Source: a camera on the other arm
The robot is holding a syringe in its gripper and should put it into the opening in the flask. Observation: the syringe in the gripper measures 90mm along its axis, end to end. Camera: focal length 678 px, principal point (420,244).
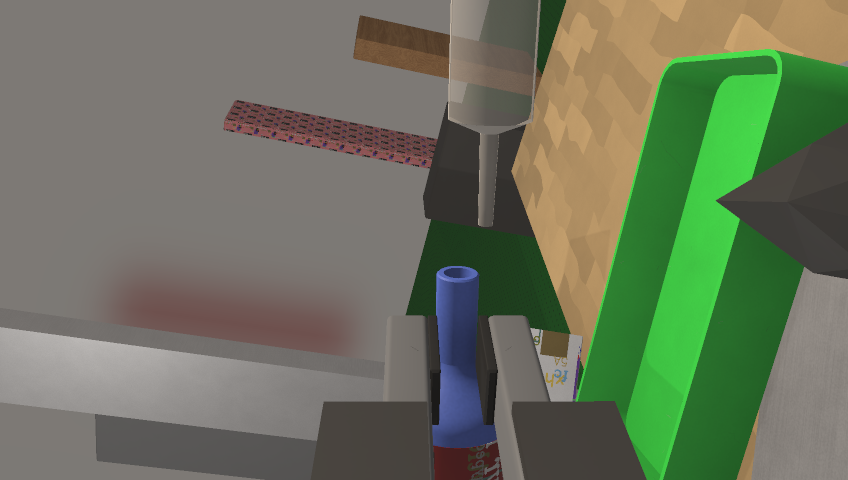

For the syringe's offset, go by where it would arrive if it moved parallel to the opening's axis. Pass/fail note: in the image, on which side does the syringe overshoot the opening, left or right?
Right
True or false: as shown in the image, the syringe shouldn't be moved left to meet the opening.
False
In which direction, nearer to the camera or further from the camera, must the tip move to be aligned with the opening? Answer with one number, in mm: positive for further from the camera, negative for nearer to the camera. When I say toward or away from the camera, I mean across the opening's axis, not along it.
1.0
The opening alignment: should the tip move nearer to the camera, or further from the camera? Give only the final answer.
further
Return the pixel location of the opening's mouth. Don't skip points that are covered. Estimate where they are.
(458,272)
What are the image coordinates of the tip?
(485,224)
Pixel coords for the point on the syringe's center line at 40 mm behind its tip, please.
(493,43)
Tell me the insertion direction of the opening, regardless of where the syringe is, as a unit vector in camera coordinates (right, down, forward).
[-0.01, 0.95, 0.33]
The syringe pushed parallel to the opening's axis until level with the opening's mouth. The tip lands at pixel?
(483,275)
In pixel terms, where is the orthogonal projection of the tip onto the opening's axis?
(459,222)
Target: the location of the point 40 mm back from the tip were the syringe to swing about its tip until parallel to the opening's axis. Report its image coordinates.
(493,43)
